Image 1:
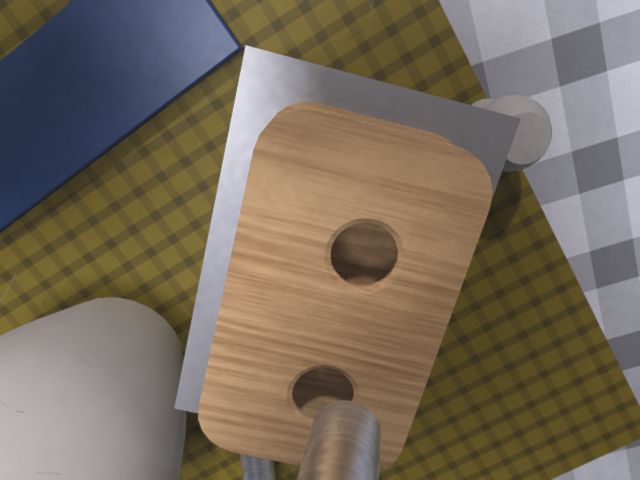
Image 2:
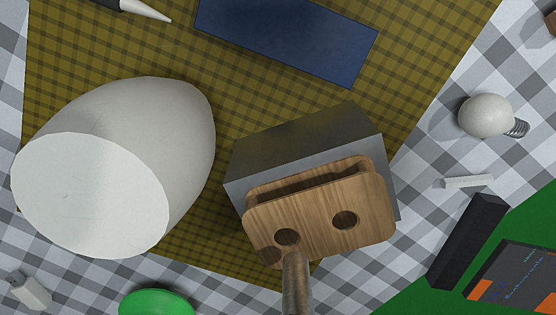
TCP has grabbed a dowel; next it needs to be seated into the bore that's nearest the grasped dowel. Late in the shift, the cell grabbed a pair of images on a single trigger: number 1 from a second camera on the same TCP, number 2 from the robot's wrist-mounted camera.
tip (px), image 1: [346, 431]
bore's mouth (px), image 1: [323, 397]
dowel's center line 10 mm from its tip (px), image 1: [339, 470]
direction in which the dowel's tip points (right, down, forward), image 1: [0.15, -0.24, 0.96]
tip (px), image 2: [295, 262]
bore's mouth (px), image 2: [286, 239]
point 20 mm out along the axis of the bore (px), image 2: [287, 272]
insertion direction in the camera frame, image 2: [0.00, -0.45, 0.89]
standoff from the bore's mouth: 12.8 mm
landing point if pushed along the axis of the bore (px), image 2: [294, 242]
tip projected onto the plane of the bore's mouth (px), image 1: [343, 387]

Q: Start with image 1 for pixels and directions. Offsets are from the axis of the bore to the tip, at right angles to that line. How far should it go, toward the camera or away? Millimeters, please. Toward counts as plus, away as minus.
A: -2.0 mm

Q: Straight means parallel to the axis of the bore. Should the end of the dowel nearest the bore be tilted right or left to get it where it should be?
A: left

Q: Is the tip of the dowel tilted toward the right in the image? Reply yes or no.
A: yes

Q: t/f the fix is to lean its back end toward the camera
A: false

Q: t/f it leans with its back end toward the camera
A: true

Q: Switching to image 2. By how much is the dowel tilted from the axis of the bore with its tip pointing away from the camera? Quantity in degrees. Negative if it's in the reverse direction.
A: 10

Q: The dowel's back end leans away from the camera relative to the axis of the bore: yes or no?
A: no
